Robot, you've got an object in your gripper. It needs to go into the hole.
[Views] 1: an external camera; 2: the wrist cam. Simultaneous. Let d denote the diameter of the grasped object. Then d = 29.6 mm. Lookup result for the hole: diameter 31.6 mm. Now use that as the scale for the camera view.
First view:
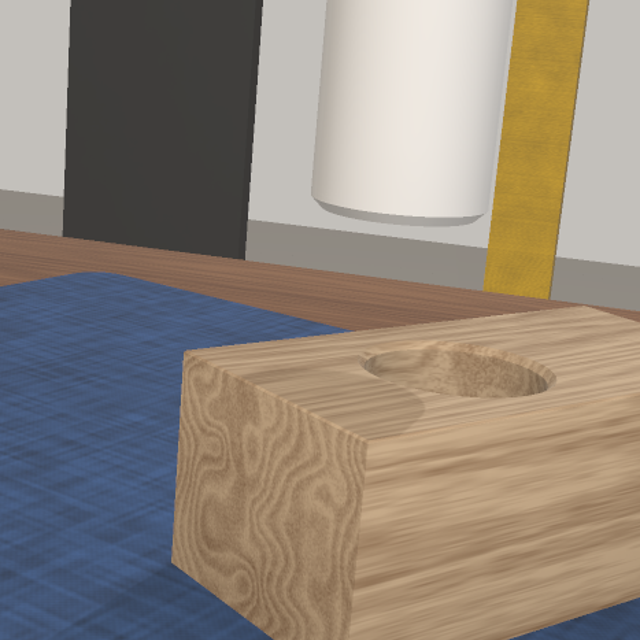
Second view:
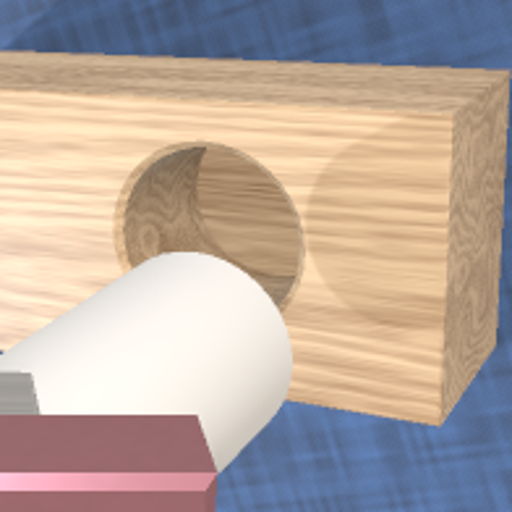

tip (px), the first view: (398, 212)
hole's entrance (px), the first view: (456, 367)
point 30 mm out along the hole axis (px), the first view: (475, 194)
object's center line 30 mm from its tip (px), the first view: (416, 28)
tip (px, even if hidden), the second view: (200, 344)
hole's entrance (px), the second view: (205, 242)
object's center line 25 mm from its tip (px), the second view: (126, 405)
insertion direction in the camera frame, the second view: [0.53, -0.26, 0.81]
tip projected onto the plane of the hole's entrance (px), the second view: (264, 291)
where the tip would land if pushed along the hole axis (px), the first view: (383, 361)
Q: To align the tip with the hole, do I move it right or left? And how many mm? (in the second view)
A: left, 10.7 mm
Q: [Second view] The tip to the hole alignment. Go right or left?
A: left
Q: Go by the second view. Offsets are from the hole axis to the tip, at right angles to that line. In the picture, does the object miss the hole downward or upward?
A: It misses downward in the picture.
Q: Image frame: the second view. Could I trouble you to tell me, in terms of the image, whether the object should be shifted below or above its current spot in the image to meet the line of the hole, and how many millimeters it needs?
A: Above, 6.7 mm
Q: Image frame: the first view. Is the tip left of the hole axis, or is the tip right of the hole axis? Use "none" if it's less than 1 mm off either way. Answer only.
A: left
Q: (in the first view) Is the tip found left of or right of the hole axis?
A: left
